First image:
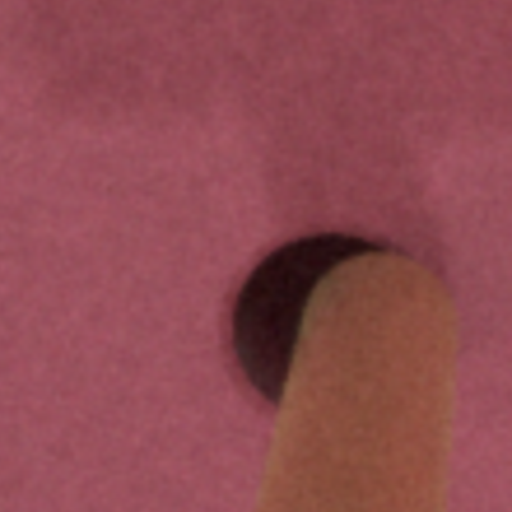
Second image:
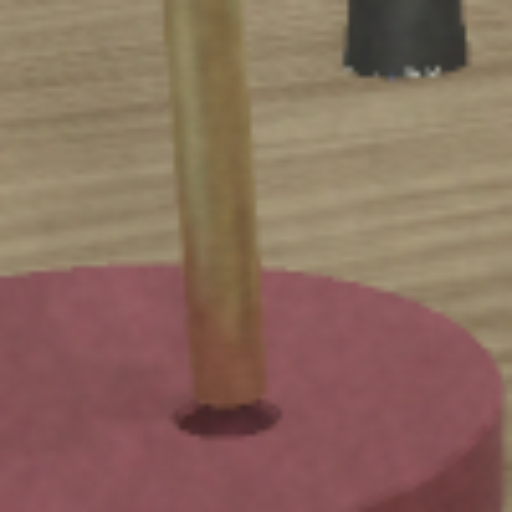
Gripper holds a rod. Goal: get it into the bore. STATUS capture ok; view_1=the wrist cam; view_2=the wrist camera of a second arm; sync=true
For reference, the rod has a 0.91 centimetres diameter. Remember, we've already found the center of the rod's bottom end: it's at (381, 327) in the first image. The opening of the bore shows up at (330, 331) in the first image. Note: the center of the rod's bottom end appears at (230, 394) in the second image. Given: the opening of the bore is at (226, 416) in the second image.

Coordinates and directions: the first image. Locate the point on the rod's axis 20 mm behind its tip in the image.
(367, 412)

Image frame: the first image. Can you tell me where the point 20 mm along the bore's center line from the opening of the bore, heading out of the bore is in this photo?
(329, 418)

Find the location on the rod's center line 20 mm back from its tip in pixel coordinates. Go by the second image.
(219, 237)

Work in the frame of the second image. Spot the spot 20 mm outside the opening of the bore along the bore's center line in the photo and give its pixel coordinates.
(219, 256)

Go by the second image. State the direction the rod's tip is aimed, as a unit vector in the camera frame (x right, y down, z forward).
[0.10, 0.91, 0.40]

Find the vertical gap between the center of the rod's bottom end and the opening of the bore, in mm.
1.6

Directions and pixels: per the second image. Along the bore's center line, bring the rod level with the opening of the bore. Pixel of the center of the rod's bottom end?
(230, 407)

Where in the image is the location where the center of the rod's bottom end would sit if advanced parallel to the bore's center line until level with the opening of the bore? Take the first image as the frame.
(381, 320)

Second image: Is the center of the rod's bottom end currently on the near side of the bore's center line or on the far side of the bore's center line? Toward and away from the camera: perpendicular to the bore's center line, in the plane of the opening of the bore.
Far side

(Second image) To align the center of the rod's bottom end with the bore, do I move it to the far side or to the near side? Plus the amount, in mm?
3.0 mm to the near side

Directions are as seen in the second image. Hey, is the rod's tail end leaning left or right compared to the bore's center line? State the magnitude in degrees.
1° left

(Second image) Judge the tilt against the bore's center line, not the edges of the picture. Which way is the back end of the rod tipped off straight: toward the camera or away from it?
The back end is tipped toward the camera.

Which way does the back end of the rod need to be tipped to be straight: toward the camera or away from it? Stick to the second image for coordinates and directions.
The back end needs to be tipped away from the camera.
